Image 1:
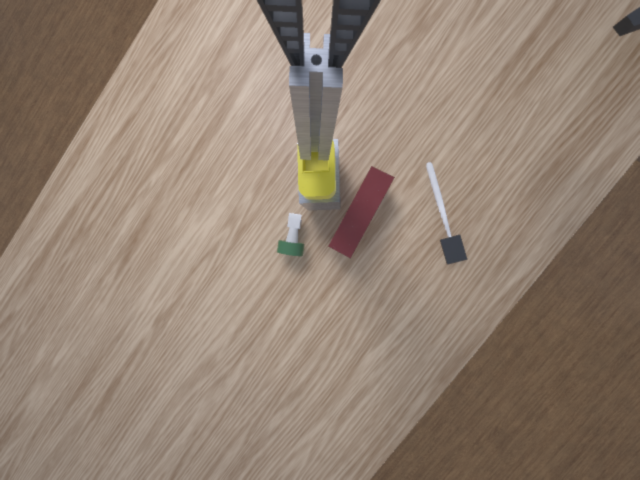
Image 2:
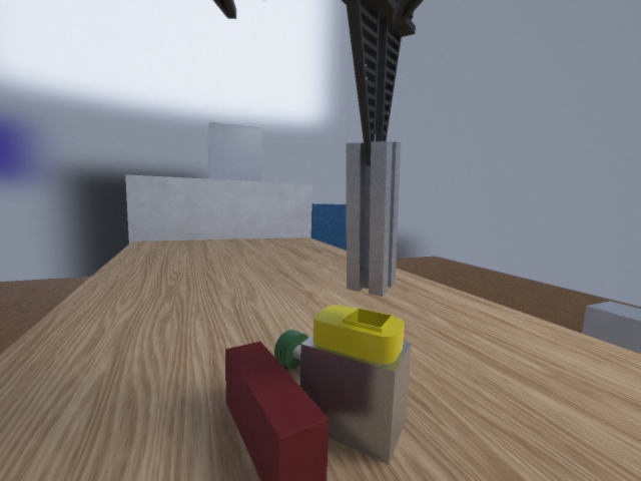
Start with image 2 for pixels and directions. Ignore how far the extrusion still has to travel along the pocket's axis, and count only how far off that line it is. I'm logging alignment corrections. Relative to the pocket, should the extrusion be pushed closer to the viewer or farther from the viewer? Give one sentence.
It should be pushed farther from the viewer.
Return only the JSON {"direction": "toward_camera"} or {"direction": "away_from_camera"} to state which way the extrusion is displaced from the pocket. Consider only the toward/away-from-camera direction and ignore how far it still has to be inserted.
{"direction": "toward_camera"}
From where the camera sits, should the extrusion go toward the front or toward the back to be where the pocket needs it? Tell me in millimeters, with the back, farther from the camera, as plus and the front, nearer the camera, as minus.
+4 mm
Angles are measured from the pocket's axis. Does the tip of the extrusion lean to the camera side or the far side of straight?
It leans to the far side, by 8°.
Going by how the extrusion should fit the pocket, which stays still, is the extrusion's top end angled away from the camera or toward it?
The top end is angled 8 degrees toward the camera.
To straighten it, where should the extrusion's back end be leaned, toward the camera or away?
It should be leaned away from the camera.
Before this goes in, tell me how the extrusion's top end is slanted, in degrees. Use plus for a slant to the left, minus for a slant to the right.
+2°
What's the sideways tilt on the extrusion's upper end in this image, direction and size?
Left, 2°
